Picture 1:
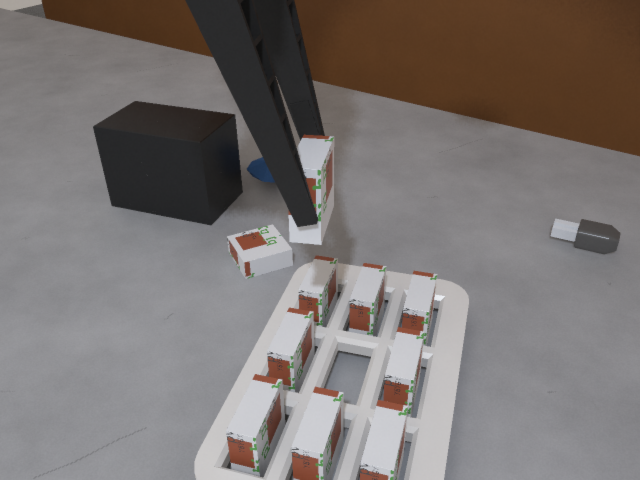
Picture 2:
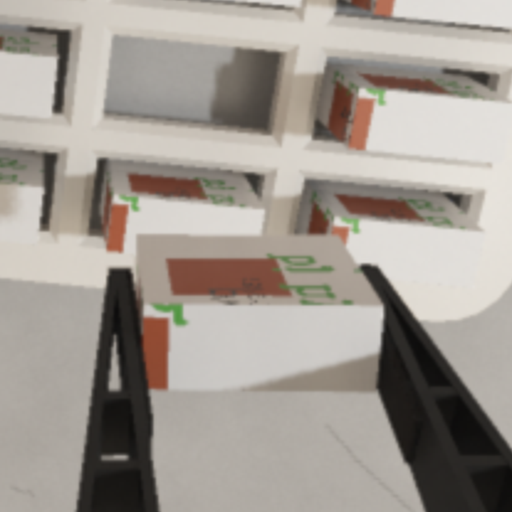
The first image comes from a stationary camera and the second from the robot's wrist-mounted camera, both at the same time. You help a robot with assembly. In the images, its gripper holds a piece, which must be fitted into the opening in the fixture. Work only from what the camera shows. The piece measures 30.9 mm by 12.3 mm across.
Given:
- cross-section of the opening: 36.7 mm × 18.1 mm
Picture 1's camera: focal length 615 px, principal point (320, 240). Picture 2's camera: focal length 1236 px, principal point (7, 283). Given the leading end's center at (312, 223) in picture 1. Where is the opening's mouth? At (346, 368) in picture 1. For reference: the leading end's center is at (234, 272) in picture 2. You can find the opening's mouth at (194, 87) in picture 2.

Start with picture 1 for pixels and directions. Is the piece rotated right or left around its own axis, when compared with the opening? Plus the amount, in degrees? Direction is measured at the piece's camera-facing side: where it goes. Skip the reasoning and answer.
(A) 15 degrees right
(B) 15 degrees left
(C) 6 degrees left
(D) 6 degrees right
D
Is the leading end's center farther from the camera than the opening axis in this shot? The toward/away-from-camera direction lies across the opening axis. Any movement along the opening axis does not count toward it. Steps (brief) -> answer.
Picture 1: leading end at (312, 223), opening at (346, 368)
Picture 2: leading end at (234, 272), opening at (194, 87)
Let g be the gap along the axis, d the offset away from picture 1's camera, and s the offset to the right in picture 1
s ≈ -14.1 mm
In picture 1 it looks 56.8 mm out along the axis: 0.7 g + 0.71 d + 0.02 s = 56.8
In picture 2 it looks -9.5 mm across the axis (right is positive): -0.92 d + 0.39 s = -9.5
Solving: g = 77.1 mm, d = 4.3 mm
=> yes
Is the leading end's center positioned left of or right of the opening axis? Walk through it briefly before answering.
Leading end at (312, 223), opening at (346, 368)
Gap along the axis ≈ 77.5 mm
Pushed straight in, it lands at (316, 362)
Its miss has a component of 30.2 px left
Scale that way ≈ 2.13 px/mm
Offset = 30.2 / 2.13 = 14.2 mm
=> left
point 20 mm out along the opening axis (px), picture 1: (347, 336)
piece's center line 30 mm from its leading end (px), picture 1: (311, 154)
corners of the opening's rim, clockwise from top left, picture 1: (337, 338), (373, 345), (356, 402), (316, 393)
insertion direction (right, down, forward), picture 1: [0.02, 0.83, 0.56]
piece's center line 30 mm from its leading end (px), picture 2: (259, 344)
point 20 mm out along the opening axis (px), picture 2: (205, 106)
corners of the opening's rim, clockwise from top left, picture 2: (112, 35), (288, 53), (273, 137), (102, 120)
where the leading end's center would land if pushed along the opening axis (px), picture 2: (183, 155)
